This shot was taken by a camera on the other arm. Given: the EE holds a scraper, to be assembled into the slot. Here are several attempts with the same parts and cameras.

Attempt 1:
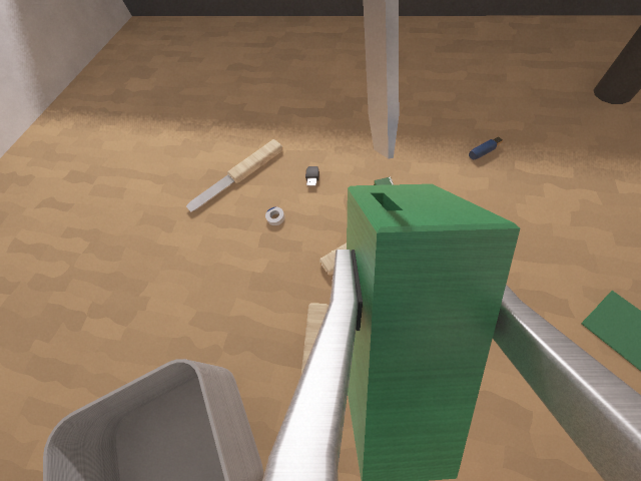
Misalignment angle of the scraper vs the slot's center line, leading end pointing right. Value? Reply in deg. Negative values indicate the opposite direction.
+5.1

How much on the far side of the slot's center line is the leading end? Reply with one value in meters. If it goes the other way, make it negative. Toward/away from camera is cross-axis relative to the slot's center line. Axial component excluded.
-0.005
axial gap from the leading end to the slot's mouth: 0.012 m

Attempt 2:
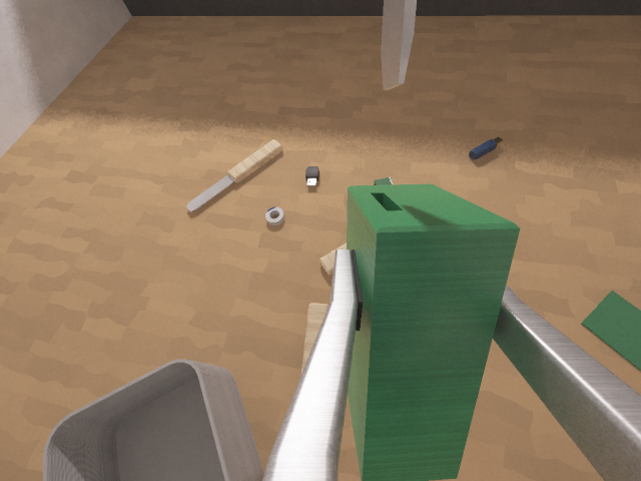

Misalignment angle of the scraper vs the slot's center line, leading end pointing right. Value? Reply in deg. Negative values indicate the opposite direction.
0.0

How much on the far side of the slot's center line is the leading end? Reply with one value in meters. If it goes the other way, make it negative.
0.000
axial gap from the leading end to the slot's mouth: 0.026 m

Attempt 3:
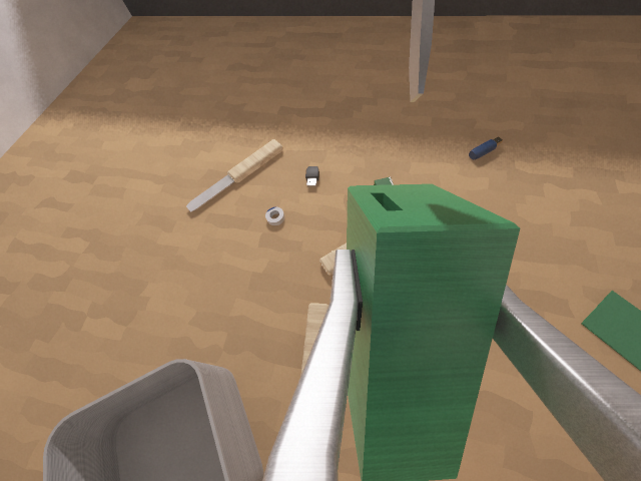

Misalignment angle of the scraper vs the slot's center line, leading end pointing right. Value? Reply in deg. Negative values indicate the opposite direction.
+1.9

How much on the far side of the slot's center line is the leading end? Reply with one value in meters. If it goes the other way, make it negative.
+0.001
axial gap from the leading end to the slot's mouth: 0.023 m
